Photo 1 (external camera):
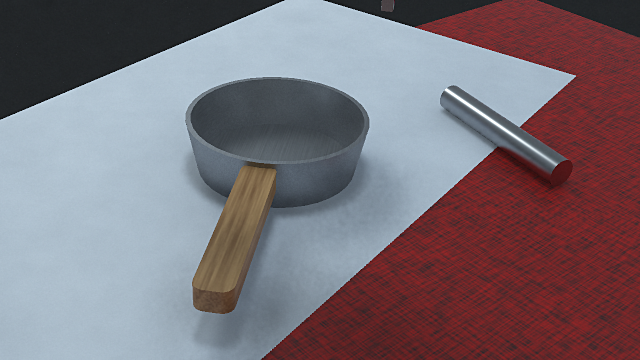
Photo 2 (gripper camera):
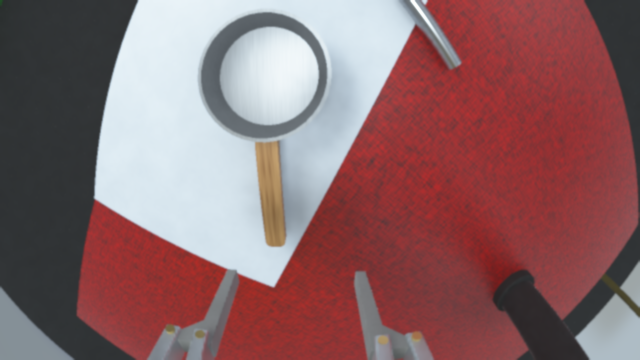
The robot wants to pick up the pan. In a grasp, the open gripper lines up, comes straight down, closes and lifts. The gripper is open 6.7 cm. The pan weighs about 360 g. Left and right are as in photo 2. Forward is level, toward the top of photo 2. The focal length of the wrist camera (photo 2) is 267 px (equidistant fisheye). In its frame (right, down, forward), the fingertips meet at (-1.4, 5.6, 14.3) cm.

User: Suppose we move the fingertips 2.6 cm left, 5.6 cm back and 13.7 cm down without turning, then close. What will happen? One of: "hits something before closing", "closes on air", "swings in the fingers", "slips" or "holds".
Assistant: swings in the fingers

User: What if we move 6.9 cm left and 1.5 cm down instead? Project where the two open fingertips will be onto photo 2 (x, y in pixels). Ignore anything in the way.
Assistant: (152, 252) and (241, 261)

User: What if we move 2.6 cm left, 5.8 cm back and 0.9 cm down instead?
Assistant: (221, 322) and (310, 328)

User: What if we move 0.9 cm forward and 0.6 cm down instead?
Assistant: (237, 258) and (354, 260)

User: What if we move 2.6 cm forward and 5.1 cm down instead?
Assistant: (249, 199) and (347, 199)

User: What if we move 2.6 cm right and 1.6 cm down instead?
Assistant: (285, 260) and (392, 258)

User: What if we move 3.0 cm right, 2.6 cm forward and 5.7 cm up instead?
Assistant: (271, 328) and (454, 316)

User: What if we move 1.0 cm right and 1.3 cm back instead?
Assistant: (257, 292) and (369, 293)

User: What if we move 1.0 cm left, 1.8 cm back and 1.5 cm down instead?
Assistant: (233, 280) and (334, 283)
